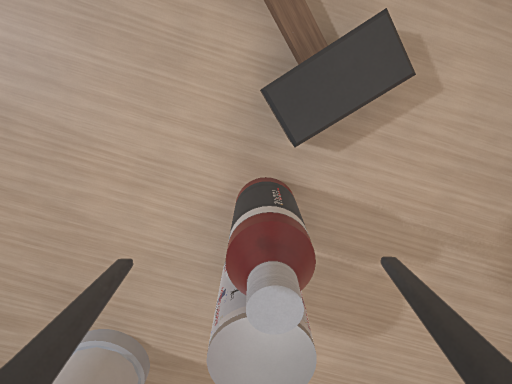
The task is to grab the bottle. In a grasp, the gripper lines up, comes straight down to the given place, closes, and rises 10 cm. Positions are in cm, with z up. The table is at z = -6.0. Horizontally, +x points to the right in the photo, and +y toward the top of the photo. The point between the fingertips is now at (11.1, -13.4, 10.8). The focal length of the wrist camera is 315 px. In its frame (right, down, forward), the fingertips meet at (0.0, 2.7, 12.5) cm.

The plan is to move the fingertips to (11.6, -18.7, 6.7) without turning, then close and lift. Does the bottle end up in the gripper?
No
